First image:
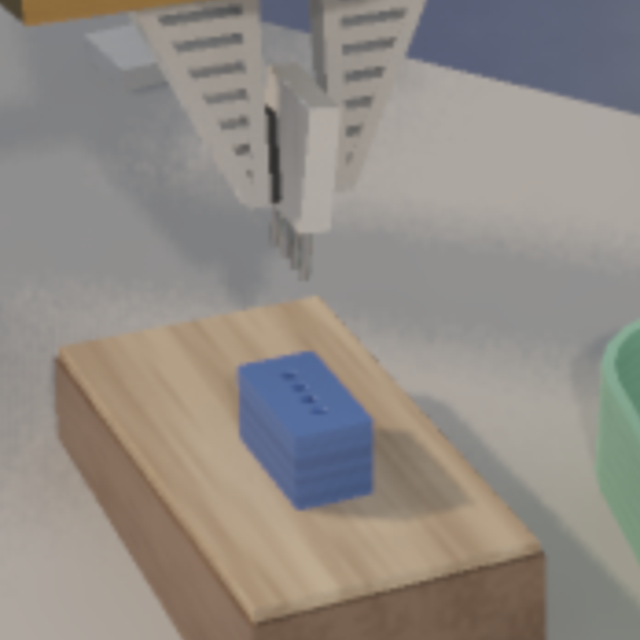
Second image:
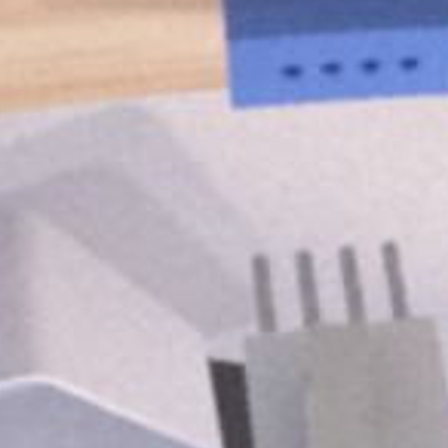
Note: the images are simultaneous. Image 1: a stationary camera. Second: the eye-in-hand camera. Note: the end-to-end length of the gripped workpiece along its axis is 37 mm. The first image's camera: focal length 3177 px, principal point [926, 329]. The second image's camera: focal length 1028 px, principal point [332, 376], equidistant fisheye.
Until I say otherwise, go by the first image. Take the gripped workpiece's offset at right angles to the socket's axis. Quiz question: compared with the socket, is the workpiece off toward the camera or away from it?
Away from it
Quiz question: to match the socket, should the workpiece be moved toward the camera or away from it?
Toward it
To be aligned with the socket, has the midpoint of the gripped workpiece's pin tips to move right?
yes
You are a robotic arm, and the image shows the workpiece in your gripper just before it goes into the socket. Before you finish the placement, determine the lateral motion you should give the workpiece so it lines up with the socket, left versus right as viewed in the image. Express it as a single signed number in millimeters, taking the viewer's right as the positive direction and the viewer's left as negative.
+2.3 mm
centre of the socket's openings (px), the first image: [304, 392]
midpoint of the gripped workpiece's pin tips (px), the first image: [289, 261]
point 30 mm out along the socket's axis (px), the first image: [301, 254]
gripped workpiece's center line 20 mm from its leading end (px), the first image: [297, 166]
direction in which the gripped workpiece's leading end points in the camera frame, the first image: [-0.16, 0.89, 0.43]
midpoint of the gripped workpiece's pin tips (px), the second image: [324, 251]
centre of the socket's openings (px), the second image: [351, 68]
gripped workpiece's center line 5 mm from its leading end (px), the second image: [330, 289]
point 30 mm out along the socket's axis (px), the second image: [383, 282]
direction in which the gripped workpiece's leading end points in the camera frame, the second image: [-0.14, -0.92, 0.37]
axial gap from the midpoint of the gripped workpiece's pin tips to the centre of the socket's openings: 25.5 mm
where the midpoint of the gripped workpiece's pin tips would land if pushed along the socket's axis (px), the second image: [301, 71]
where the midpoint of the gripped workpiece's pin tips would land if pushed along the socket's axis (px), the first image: [292, 378]
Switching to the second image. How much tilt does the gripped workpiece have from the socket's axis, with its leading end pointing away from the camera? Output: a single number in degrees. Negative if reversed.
5
